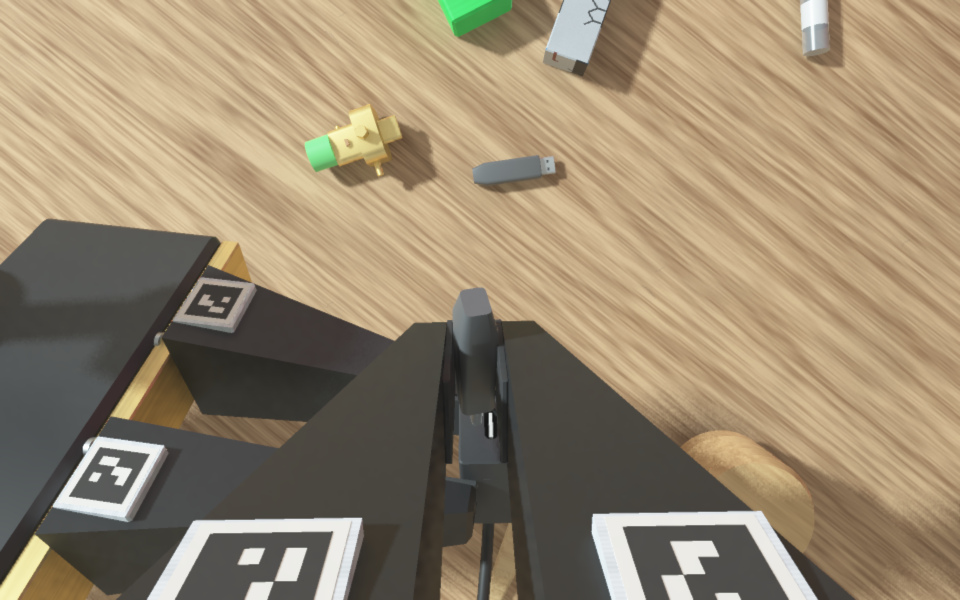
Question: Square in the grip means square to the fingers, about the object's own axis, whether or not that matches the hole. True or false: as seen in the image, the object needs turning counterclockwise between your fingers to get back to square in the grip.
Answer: False

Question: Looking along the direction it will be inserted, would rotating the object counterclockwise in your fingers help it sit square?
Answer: No

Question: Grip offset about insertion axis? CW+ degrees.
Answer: -12°

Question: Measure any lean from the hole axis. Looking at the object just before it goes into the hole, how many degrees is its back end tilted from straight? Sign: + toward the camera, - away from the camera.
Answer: +2°

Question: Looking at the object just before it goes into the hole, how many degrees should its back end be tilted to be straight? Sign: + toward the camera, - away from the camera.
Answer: -2°

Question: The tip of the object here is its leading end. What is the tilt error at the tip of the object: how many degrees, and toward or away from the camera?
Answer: 2° away from the camera

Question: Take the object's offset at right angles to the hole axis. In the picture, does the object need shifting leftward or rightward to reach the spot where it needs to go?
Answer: It needs shifting rightward.

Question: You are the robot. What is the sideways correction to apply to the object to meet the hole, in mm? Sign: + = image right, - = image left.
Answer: +4.0 mm

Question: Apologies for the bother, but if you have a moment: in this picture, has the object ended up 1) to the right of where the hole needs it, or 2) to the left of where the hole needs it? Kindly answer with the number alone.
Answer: 2

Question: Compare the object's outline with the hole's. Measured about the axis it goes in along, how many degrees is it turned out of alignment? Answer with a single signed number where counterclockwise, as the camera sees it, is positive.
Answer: +12 degrees

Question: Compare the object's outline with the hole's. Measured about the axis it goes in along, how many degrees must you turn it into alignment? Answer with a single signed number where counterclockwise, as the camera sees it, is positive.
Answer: -12 degrees
